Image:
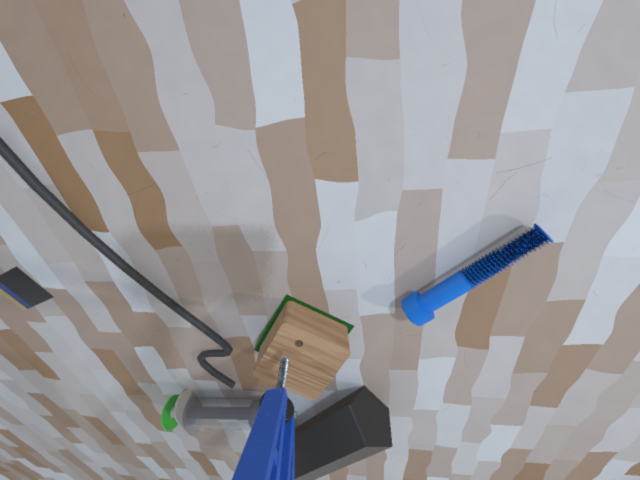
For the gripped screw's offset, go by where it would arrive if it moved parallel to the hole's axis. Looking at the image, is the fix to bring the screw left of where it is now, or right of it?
The fix is to bring it right.
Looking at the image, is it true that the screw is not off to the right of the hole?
Yes
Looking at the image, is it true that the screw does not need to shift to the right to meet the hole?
No
